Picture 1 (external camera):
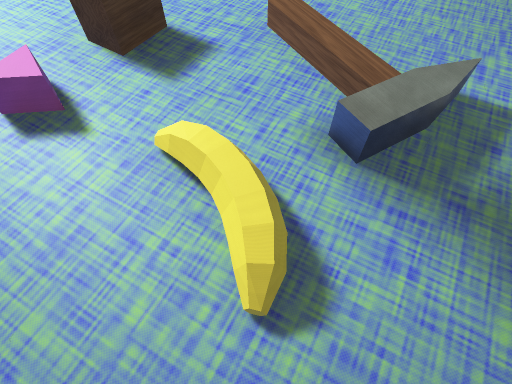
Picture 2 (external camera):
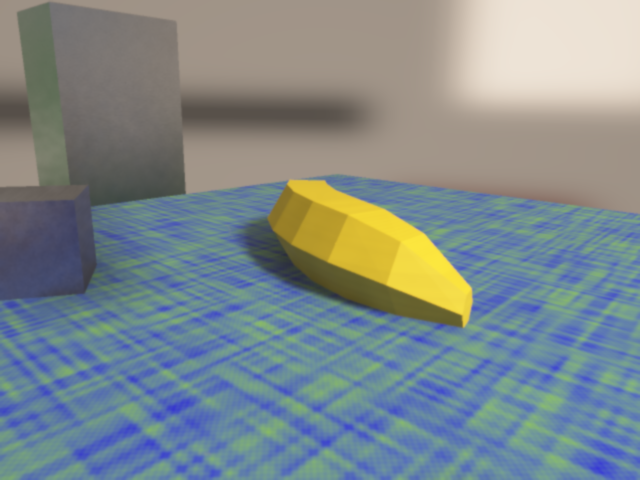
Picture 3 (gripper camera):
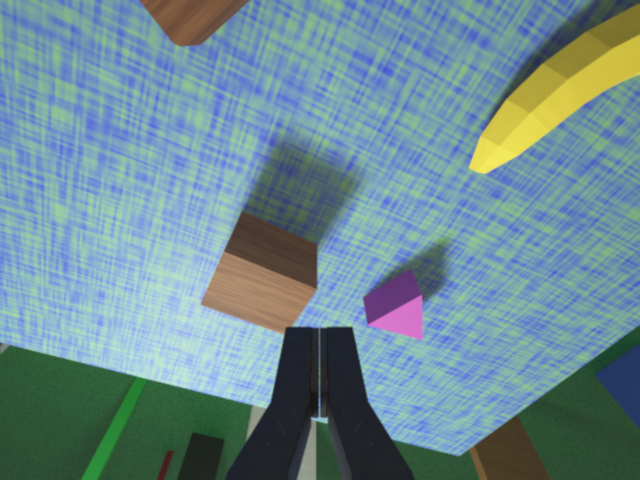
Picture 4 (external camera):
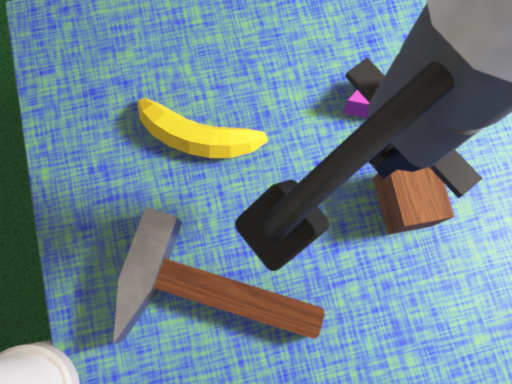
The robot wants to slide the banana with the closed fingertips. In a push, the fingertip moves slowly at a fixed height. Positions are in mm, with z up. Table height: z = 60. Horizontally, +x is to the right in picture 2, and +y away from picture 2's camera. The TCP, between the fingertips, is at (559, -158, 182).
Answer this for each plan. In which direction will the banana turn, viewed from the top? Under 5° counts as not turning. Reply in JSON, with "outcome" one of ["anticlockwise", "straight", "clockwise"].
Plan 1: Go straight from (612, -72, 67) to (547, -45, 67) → {"outcome": "clockwise"}
